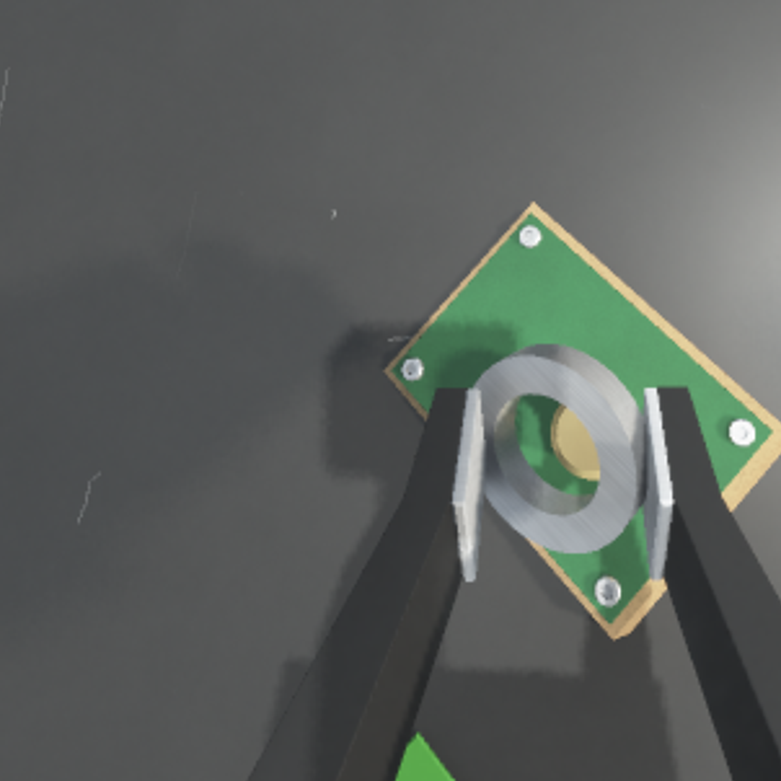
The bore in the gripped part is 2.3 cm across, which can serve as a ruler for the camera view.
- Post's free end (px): (589, 434)
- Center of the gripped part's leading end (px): (564, 437)
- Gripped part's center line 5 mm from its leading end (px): (550, 449)
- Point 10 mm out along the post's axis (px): (580, 436)
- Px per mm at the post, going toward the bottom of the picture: 4.5
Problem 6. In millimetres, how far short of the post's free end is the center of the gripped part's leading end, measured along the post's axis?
Unclear from nearly end-on: probably 22 to 40 mm. A look from the side would settle it.
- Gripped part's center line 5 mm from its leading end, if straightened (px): (557, 438)
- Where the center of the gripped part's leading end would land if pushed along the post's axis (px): (600, 428)
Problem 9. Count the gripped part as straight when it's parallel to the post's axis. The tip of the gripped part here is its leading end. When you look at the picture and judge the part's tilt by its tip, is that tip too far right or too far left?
The tip is too far right.
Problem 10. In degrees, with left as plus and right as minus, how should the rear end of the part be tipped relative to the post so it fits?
-17°
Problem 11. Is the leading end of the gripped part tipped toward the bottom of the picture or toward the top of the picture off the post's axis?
Up
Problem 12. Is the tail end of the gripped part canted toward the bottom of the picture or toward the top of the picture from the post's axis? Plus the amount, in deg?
Down, 22 degrees
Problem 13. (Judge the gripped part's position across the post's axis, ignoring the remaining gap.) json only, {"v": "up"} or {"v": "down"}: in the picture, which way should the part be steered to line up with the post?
{"v": "down"}
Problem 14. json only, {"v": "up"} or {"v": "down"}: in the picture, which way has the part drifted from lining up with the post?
{"v": "up"}
